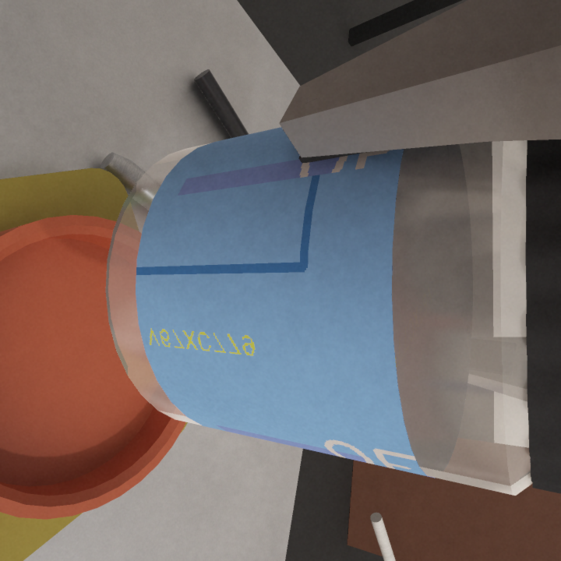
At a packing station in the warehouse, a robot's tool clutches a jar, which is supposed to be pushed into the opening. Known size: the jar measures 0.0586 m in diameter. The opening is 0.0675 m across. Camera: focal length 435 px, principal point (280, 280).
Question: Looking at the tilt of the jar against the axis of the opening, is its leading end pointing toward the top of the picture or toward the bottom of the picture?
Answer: Up
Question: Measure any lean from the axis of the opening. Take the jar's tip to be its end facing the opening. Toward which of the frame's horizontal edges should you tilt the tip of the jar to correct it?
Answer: Toward the bottom edge
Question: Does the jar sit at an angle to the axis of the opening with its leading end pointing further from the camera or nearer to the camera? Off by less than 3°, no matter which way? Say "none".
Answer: Nearer
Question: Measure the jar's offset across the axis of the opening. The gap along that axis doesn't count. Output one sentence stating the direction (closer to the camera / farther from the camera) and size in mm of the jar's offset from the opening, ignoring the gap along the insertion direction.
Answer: The jar is 3 mm farther from the camera.
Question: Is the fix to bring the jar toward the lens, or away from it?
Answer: Toward the lens, 3 mm.
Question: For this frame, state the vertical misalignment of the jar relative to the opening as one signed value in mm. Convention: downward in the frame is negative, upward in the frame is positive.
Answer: +18 mm
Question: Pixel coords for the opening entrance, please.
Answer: (97, 359)
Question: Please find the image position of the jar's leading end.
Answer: (213, 285)
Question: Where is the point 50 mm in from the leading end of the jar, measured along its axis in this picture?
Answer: (451, 285)
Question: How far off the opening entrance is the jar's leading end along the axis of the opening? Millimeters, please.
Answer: 40 mm
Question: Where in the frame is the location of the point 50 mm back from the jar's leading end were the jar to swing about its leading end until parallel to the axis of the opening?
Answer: (445, 267)
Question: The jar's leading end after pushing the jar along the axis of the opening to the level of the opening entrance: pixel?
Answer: (110, 292)
